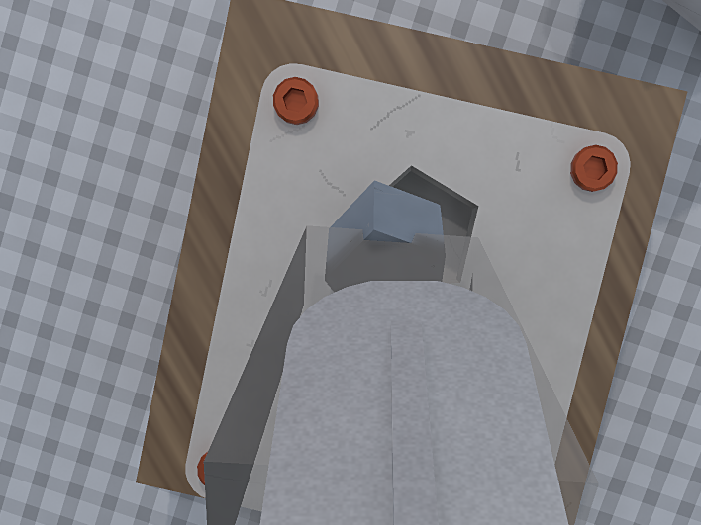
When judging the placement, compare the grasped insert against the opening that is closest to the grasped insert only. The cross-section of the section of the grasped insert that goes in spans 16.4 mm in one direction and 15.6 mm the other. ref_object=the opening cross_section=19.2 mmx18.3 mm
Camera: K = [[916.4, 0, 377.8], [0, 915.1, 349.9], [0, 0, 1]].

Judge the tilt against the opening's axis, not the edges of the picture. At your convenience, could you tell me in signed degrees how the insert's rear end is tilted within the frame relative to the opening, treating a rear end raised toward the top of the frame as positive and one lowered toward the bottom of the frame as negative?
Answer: -31°

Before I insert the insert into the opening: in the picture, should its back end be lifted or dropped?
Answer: Lifted

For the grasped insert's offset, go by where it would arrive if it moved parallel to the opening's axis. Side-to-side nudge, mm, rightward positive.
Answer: 4.3 mm

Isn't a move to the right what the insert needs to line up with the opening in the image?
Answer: Yes

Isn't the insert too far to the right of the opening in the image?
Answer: No

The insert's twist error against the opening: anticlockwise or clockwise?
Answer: The twist error is anticlockwise.

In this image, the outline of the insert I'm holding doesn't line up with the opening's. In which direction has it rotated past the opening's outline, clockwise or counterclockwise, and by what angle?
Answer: Counterclockwise, 8°.
